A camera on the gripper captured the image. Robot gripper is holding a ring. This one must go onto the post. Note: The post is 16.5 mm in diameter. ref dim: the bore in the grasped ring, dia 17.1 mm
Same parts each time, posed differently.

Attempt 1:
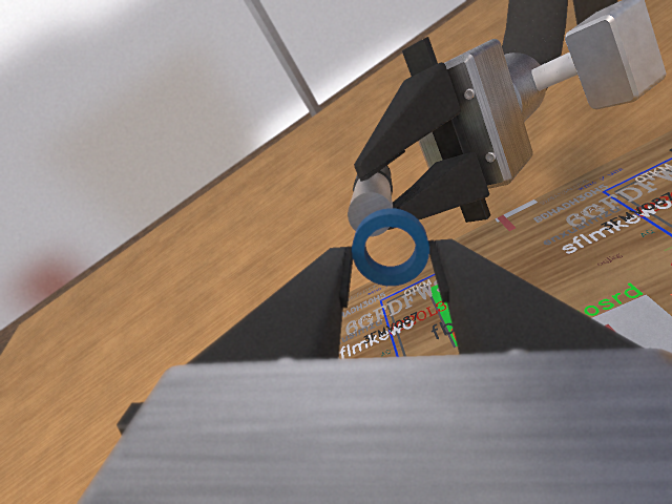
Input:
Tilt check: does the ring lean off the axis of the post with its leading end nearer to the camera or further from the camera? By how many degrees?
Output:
Nearer, 2 degrees

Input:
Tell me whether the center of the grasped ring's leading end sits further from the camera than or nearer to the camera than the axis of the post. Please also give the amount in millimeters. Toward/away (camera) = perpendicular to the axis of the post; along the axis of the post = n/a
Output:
Further, 8 mm

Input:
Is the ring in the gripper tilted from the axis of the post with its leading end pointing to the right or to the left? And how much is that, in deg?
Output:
Right, 2 degrees

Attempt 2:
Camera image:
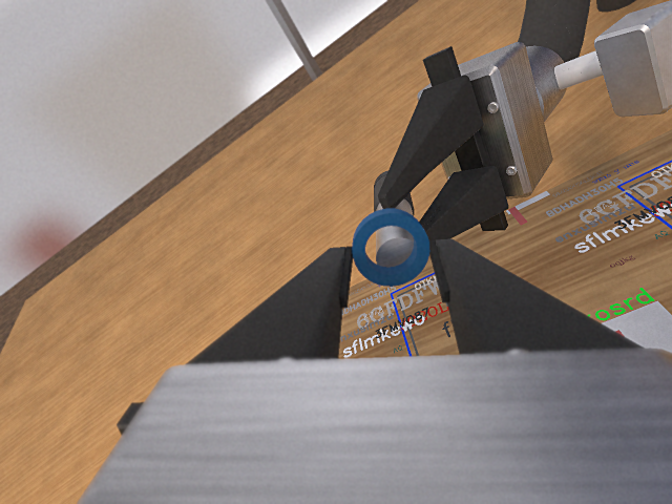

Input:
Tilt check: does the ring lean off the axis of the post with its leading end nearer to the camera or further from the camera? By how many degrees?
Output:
Further, 7 degrees

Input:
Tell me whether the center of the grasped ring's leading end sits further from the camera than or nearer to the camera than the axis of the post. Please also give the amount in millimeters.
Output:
Nearer, 7 mm

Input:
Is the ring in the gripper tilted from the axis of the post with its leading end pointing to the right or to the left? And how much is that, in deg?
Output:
Left, 4 degrees
